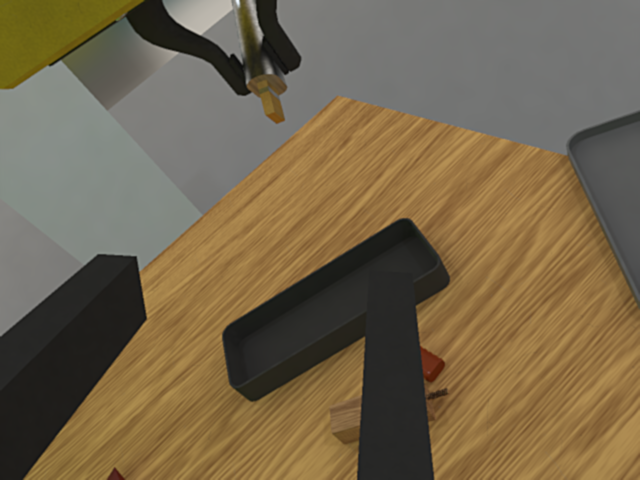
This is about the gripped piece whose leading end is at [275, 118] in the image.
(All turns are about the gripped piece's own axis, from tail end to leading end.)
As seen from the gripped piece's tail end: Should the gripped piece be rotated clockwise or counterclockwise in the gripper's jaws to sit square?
Clockwise
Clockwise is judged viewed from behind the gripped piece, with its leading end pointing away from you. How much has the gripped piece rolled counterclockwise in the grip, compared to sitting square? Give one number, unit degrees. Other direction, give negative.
7
